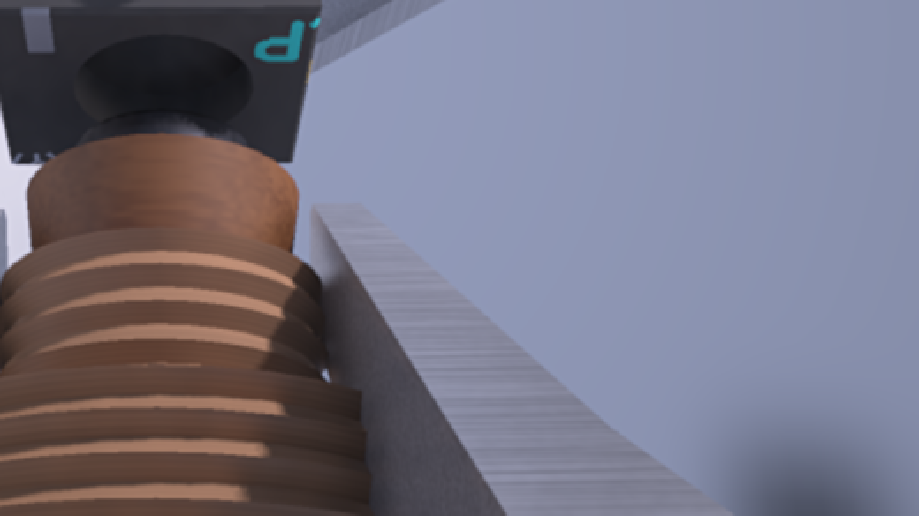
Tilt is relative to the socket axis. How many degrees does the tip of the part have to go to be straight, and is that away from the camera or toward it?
2°, away from the camera
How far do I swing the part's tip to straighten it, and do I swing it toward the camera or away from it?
2°, away from the camera
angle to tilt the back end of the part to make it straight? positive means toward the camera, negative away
+2°
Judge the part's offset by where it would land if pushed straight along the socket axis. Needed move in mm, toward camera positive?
4 mm
